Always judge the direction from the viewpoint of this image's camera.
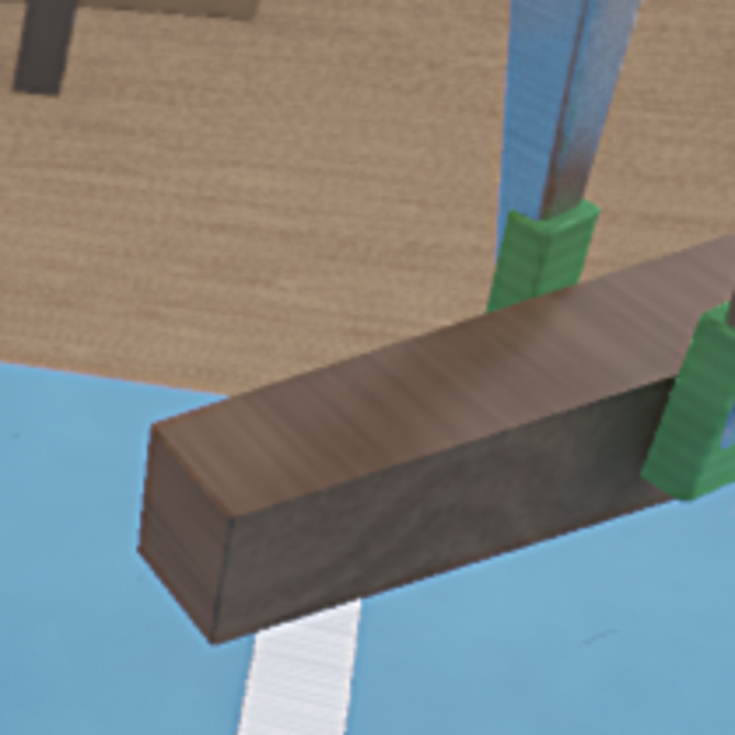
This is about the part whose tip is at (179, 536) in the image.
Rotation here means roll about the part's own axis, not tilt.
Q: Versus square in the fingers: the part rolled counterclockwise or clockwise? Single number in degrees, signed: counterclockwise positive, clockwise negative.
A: 0
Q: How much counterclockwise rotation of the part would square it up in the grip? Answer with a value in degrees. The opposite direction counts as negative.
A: 0
